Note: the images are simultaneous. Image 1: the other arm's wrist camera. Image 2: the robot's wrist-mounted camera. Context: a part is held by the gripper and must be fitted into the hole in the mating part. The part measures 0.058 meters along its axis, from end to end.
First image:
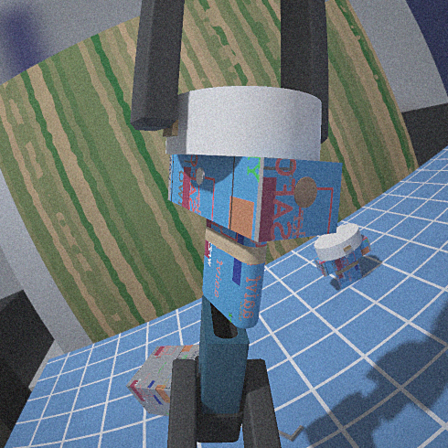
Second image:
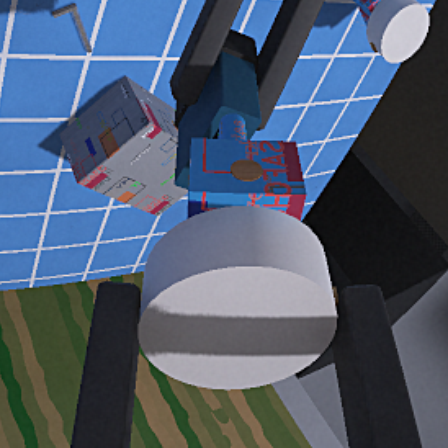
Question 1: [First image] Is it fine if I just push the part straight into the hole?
No. Twist the part 21.7° clockwise, as seen from its rear end. Move the part 1.3 mm left and 8.0 mm to the far side. Then slide it straight in.
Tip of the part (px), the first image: [227, 307]
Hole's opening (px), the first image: [222, 316]
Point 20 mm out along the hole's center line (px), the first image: [227, 259]
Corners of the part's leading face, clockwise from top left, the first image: [200, 292], [218, 289], [260, 325], [239, 330]
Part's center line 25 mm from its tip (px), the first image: [233, 226]
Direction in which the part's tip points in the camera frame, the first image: [-0.05, 1.00, 0.05]
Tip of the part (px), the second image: [229, 151]
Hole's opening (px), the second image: [216, 154]
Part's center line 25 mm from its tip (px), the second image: [232, 219]
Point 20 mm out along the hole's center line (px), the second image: [217, 204]
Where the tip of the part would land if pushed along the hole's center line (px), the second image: [228, 134]
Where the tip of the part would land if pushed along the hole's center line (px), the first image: [225, 328]
